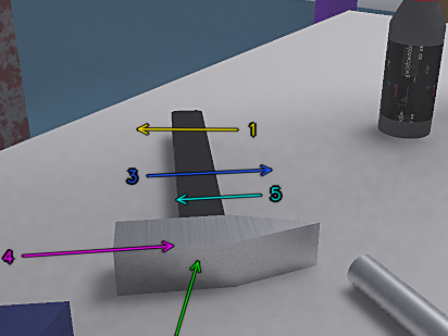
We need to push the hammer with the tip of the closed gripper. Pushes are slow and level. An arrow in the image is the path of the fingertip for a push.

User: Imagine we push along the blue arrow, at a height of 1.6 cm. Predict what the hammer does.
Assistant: It slides, and turns clockwise by about 40° (seen from above).

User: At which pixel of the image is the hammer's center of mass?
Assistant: (199, 241)

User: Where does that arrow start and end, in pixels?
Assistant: From (147, 175) to (270, 169)
